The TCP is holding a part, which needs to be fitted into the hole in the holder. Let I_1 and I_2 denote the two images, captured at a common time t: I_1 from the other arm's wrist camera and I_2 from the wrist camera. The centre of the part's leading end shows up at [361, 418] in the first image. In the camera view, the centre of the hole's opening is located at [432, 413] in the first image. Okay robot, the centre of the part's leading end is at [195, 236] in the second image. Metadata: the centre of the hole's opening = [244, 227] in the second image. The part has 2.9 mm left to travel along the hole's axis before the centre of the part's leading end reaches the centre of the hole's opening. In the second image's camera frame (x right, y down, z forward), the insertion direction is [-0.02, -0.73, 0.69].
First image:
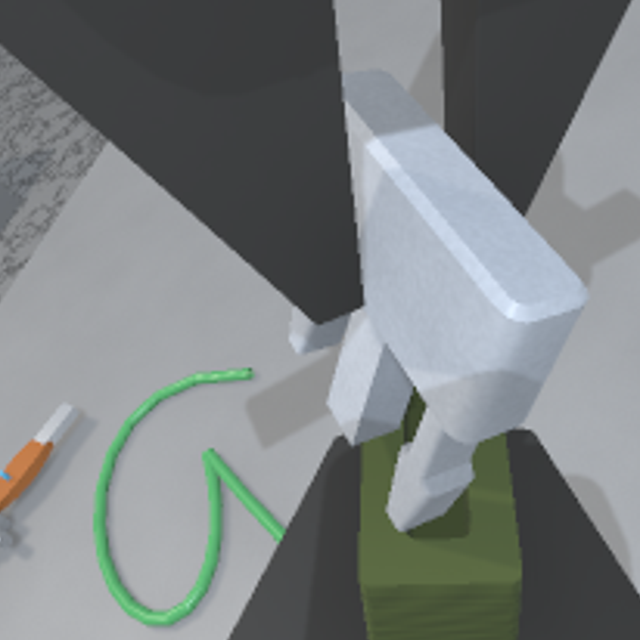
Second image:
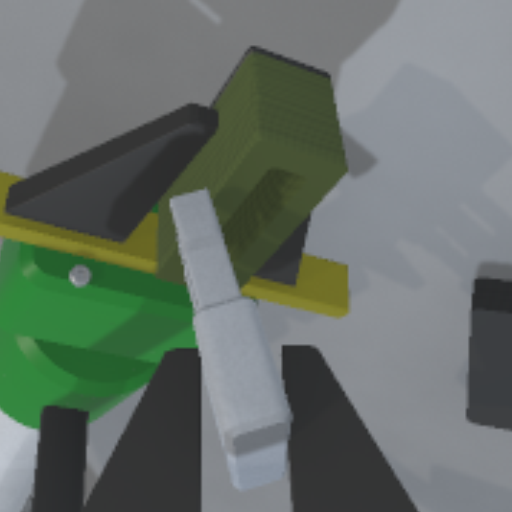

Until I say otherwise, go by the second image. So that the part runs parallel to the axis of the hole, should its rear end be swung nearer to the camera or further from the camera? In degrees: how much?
nearer, 7°
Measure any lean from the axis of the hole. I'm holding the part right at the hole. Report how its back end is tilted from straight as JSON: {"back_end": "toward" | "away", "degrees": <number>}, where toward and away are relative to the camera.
{"back_end": "away", "degrees": 7}
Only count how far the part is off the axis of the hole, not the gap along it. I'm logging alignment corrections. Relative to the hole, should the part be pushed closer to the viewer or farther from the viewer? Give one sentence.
It should be pushed farther from the viewer.
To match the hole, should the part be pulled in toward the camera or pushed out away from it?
Pushed out
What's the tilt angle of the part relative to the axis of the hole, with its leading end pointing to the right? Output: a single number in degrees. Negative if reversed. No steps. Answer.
-14
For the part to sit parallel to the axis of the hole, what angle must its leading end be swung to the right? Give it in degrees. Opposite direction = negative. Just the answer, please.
14
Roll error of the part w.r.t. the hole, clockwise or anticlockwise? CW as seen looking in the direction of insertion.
anticlockwise
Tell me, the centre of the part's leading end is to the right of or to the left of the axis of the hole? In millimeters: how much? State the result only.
left, 9 mm
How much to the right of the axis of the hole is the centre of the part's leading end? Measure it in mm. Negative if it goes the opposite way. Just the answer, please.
-9
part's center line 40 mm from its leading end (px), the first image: [440, 171]
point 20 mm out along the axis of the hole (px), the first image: [427, 305]
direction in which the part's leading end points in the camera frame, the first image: [-0.20, 0.77, 0.60]
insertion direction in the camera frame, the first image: [0.07, 0.79, 0.61]
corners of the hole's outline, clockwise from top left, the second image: [271, 166], [309, 178], [222, 279], [187, 270]
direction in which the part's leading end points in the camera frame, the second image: [-0.26, -0.78, 0.57]
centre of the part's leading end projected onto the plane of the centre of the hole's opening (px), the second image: [195, 223]
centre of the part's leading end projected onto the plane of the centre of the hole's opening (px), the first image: [363, 432]
